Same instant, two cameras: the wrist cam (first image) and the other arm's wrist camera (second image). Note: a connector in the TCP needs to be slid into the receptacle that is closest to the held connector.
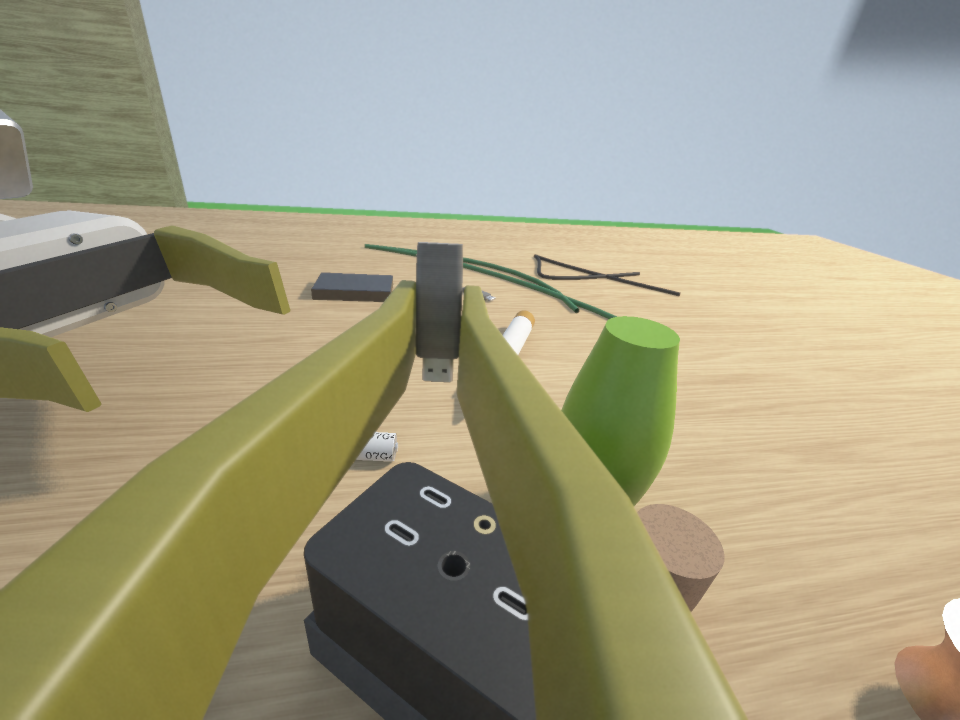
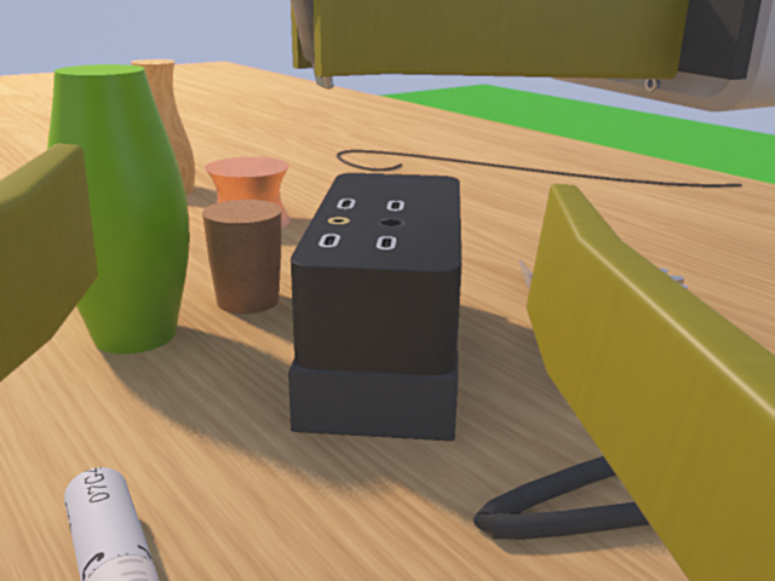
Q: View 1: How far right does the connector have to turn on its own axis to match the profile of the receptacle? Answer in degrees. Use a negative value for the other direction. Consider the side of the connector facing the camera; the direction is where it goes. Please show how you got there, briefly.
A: Across its bottom, its midline runs from [422, 380] to [452, 381]
Matched to the receptacle, that would run from [425, 377] to [450, 384]
So it's rolled about 31° right
Answer: -31
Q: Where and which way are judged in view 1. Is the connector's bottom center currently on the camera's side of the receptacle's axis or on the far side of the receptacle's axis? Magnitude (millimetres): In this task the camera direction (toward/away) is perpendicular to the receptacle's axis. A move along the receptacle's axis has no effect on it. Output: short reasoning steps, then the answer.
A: View 1: bottom at [437, 380], receptacle at [435, 496]
View 2: bottom at [325, 86], receptacle at [329, 240]
Let g be the gap along the axis, d the offset away from view 1's camera, and s the offset to the right in view 1
s ≈ -0.9 mm
In view 1 it looks 29.8 mm out along the axis: 0.68 g + 0.74 d = 29.8
In view 2 it looks 40.3 mm out along the axis: 0.94 g - 0.14 d + 0.3 s = 40.3
Solving: g = 43.2 mm, d = 0.5 mm
Answer: far side, 0.5 mm
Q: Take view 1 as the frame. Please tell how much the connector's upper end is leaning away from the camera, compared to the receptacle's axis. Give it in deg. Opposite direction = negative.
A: 12
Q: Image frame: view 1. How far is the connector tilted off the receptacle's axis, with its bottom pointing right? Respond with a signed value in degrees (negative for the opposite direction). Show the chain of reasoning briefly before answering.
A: Bottom at [437, 380]
30 mm back along its center line: [439, 267]
If it were straight, that would be at [442, 273]
The difference has a component of 2.7 px left
At about 4.14 px/mm, that's 2.7 / 4.14 = 0.7 mm
Its upper end leans asin(0.7 / 30) = 1° that way, so its bottom points right
Answer: 1
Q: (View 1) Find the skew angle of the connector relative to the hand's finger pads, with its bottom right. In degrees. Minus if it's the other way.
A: 2
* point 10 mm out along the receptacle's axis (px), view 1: [436, 473]
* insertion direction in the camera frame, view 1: [-0.08, 0.87, 0.49]
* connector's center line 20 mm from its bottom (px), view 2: [308, 6]
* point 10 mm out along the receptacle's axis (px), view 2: [329, 206]
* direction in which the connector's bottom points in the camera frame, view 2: [0.16, 0.85, 0.50]
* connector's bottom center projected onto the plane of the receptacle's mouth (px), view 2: [328, 241]
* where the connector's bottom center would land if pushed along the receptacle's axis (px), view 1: [432, 494]
